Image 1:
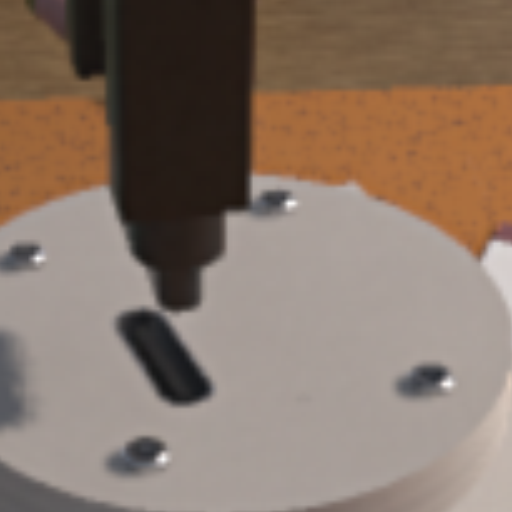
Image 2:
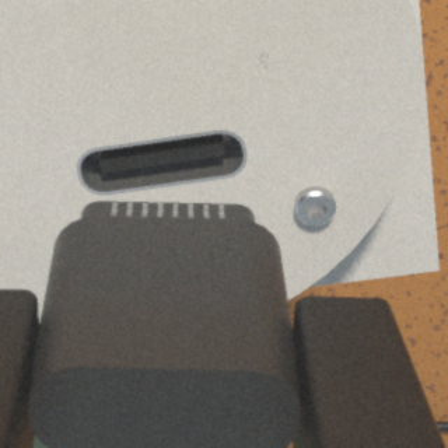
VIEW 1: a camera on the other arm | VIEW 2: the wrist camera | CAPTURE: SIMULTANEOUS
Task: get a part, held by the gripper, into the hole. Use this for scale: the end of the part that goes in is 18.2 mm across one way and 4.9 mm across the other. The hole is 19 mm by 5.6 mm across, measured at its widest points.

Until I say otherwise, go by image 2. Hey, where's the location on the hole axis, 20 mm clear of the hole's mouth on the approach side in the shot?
[158, 271]
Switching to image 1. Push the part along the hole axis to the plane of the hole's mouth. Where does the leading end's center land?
[169, 359]
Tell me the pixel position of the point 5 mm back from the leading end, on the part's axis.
[166, 227]
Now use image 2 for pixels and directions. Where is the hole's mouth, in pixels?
[161, 163]
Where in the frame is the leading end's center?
[167, 220]
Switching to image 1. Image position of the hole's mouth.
[162, 355]
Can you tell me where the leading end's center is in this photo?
[167, 267]
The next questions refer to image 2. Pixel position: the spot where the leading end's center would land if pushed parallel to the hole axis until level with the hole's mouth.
[169, 158]
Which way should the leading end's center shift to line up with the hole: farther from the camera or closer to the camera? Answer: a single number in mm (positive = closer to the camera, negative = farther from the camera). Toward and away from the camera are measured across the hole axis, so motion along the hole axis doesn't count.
-0.6
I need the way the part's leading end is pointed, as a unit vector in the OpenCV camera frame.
[0.02, -0.42, 0.91]
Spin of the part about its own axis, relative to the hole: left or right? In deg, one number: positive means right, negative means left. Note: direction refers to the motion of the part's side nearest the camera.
11
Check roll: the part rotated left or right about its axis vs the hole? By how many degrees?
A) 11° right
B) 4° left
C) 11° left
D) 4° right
A
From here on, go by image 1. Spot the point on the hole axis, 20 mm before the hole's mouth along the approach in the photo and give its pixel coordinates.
[159, 202]
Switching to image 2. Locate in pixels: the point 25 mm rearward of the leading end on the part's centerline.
[164, 398]
